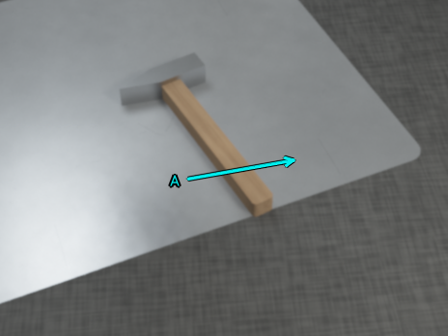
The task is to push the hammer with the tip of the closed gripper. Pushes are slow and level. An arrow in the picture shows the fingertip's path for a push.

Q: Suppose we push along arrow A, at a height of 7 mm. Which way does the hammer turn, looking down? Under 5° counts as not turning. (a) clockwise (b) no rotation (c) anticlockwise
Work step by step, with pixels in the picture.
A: The push goes from (188, 178) to (293, 160).
In the picture, it goes mostly right.
The center of mass is at (173, 86).
The push's line passes below the center of mass.
Pushing right, below the center of mass, turns it counterclockwise.
Answer: c
